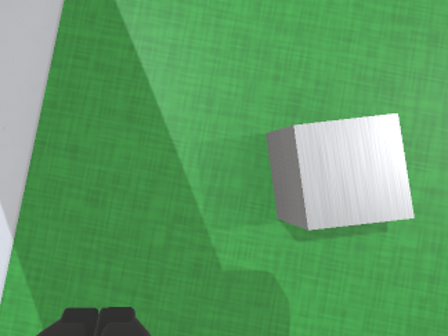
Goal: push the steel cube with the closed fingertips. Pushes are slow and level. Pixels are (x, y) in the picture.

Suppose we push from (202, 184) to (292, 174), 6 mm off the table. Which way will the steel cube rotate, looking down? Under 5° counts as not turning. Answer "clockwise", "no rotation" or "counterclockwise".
no rotation

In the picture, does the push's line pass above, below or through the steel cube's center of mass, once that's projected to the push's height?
Through it

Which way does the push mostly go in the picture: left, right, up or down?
right
